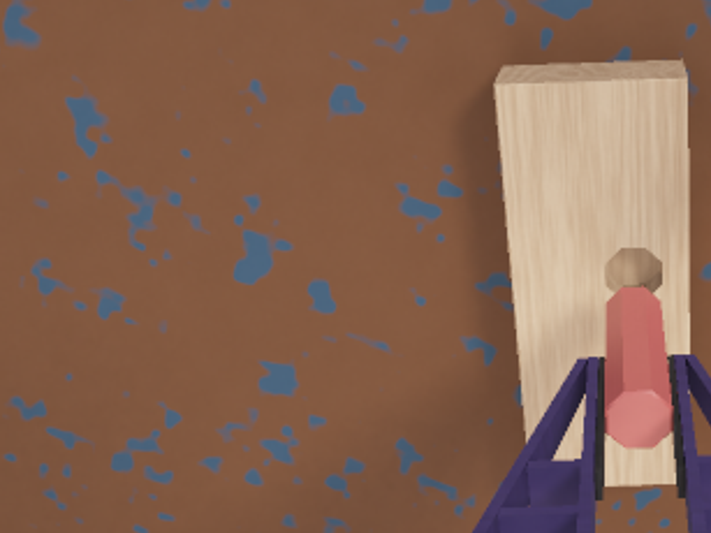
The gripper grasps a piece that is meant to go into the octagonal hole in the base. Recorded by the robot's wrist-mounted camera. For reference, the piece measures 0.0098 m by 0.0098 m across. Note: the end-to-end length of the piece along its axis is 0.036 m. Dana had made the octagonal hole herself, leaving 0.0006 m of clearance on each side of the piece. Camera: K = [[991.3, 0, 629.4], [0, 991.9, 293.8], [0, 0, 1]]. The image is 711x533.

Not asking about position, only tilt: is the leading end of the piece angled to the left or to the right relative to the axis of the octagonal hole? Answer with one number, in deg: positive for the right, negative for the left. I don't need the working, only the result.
0
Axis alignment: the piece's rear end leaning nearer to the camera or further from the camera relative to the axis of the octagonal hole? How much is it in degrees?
0 deg
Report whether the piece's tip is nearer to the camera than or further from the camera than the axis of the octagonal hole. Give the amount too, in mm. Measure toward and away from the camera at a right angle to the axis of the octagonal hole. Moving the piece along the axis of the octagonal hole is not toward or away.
0.4 mm further
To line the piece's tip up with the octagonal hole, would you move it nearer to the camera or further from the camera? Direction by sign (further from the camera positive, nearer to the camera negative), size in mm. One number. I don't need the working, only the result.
-0.4
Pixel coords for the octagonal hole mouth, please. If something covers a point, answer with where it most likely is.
(634, 274)
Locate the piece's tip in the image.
(633, 311)
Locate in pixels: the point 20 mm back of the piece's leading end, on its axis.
(636, 366)
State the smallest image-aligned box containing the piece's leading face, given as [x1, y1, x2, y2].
[605, 285, 661, 335]
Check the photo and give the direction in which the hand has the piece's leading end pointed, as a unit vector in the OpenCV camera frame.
[-0.02, -0.42, 0.91]
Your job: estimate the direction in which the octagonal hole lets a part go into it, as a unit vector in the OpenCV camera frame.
[-0.01, -0.43, 0.90]
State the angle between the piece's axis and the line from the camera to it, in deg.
26
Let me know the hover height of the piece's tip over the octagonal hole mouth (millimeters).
15.1
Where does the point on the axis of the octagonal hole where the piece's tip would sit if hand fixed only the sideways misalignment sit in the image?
(635, 309)
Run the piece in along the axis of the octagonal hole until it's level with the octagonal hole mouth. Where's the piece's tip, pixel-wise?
(632, 276)
